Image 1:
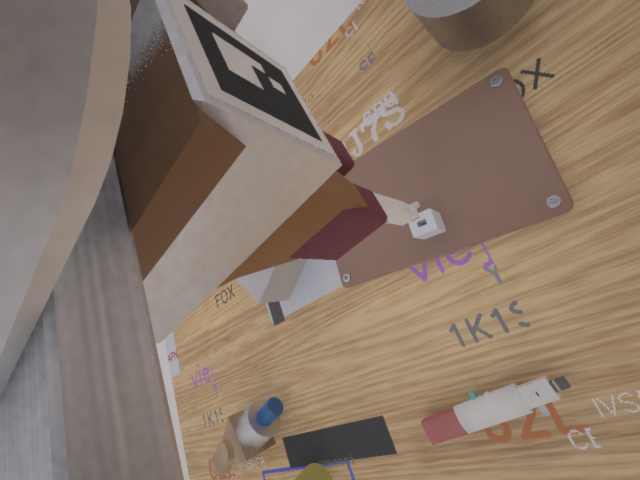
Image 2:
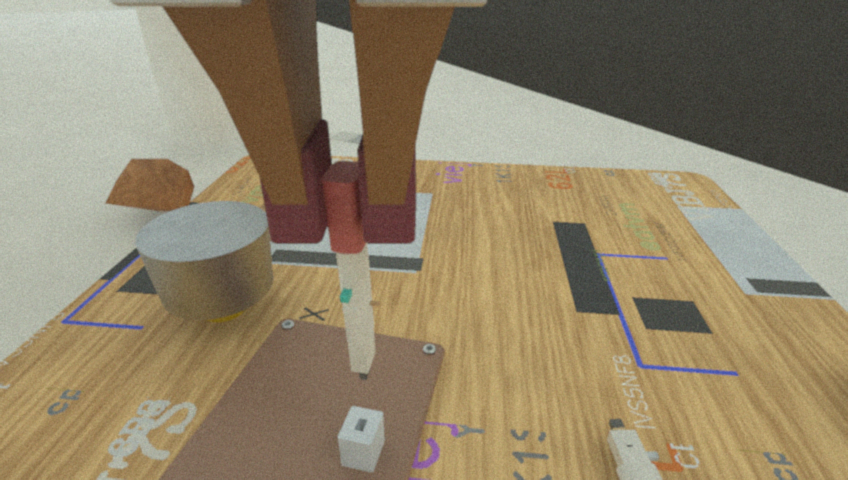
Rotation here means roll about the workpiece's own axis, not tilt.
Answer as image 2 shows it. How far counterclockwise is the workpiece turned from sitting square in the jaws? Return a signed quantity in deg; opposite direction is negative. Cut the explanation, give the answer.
-10
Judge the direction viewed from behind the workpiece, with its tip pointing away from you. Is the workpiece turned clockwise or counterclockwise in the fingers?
Clockwise
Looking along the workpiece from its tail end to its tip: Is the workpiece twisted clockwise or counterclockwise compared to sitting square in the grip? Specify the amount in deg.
10° clockwise
